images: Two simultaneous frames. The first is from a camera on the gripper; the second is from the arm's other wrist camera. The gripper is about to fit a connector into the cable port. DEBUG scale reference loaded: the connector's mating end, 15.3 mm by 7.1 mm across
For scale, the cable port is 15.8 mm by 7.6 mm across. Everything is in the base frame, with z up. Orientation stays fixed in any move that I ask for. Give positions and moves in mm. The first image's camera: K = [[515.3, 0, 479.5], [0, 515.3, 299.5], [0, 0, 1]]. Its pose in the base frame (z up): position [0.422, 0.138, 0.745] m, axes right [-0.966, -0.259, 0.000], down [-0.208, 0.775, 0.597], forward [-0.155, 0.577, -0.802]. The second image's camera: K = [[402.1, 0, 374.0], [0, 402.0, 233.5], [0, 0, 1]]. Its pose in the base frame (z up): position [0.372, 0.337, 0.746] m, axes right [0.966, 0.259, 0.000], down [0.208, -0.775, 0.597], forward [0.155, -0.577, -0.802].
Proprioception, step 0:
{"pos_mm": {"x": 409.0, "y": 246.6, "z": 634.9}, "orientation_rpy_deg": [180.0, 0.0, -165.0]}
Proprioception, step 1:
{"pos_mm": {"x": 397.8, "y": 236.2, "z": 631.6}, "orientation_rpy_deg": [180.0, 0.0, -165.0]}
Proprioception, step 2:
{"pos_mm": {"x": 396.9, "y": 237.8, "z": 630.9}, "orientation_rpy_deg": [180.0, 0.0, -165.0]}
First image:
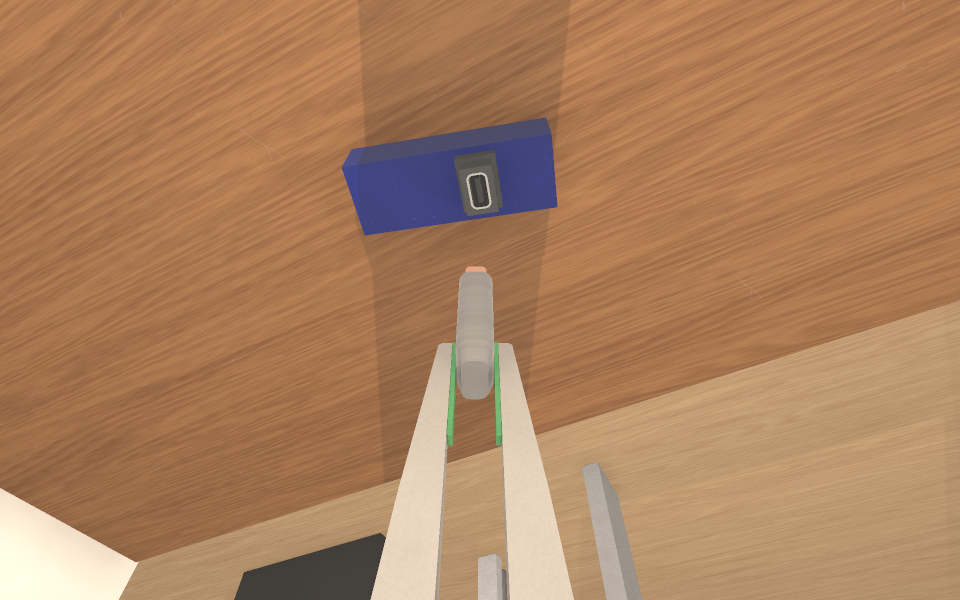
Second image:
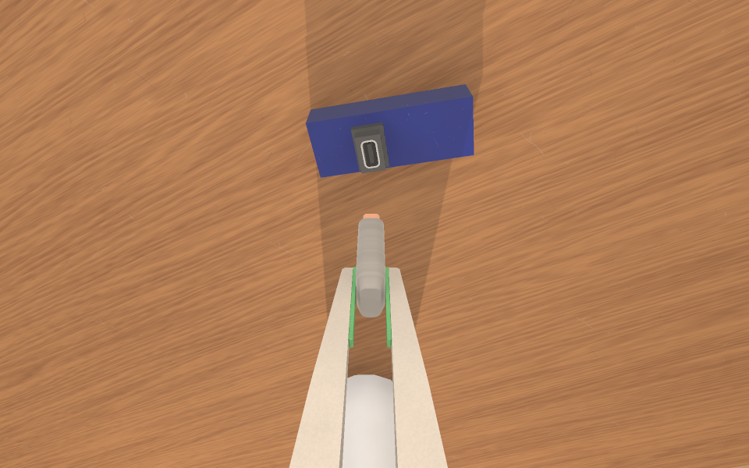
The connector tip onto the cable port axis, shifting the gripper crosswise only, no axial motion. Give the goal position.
{"x": 396.0, "y": 237.4, "z": 630.9}
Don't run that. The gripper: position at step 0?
{"x": 409.0, "y": 246.6, "z": 634.9}
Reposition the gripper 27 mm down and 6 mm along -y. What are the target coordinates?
{"x": 396.9, "y": 231.8, "z": 603.9}
